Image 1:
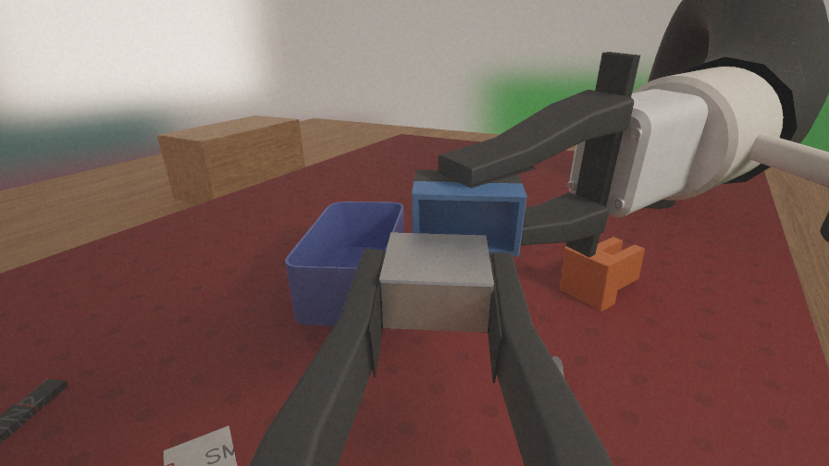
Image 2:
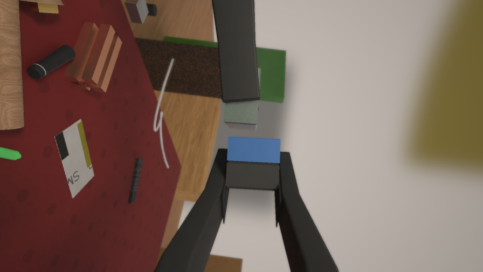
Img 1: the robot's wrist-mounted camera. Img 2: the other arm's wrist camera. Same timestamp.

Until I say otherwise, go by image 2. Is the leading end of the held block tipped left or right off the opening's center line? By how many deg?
Left, 1°
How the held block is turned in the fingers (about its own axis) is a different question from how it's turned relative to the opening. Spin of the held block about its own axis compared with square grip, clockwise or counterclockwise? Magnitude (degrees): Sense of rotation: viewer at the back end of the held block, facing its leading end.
0°
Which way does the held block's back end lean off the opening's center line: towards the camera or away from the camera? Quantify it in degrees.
0°
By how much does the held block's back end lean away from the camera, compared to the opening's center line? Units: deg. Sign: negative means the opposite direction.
0
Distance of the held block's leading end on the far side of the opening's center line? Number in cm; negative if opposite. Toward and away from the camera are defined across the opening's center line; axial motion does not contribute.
1.0
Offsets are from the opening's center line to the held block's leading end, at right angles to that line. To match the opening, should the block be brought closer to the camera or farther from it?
Closer
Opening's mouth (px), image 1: (467, 226)
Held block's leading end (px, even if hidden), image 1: (437, 255)
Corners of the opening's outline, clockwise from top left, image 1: (418, 199), (519, 202), (513, 252), (418, 249)
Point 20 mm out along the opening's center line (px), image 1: (469, 256)
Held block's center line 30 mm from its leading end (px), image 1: (435, 308)
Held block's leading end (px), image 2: (241, 126)
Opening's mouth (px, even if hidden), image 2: (254, 139)
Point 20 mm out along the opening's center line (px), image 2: (256, 102)
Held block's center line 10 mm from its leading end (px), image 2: (242, 109)
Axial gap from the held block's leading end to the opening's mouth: 0.8 cm
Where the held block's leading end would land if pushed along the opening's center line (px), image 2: (240, 139)
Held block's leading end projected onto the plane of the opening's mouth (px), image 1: (437, 244)
